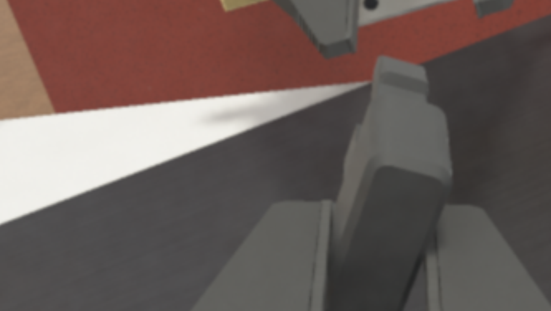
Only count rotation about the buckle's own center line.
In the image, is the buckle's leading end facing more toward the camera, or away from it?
away
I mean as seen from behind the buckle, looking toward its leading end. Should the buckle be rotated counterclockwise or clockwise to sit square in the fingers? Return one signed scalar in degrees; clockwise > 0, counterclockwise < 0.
-16
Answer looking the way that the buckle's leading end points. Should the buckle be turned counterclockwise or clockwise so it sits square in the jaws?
counterclockwise
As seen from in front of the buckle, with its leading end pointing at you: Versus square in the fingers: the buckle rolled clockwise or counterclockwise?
counterclockwise
